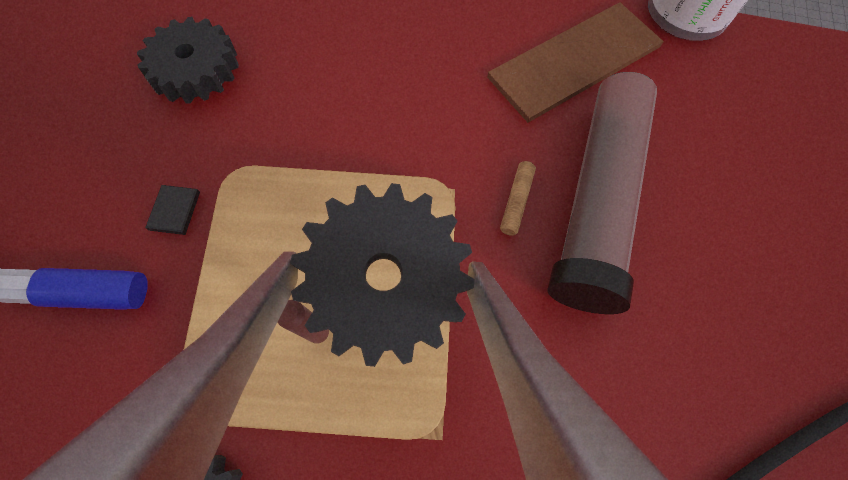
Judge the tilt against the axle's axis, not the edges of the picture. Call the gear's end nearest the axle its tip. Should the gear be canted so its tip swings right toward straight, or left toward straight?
Right
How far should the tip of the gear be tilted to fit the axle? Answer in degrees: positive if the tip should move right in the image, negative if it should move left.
+4°
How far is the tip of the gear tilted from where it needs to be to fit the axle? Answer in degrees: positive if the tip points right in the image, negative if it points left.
-4°
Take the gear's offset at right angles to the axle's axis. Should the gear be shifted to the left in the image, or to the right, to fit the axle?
It should be shifted to the left.
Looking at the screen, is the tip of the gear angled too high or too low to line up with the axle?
Too high
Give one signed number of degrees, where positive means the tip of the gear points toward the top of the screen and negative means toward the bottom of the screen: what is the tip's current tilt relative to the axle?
8
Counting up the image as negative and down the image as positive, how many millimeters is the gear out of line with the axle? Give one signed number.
-7.7 mm
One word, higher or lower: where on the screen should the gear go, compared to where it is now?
lower
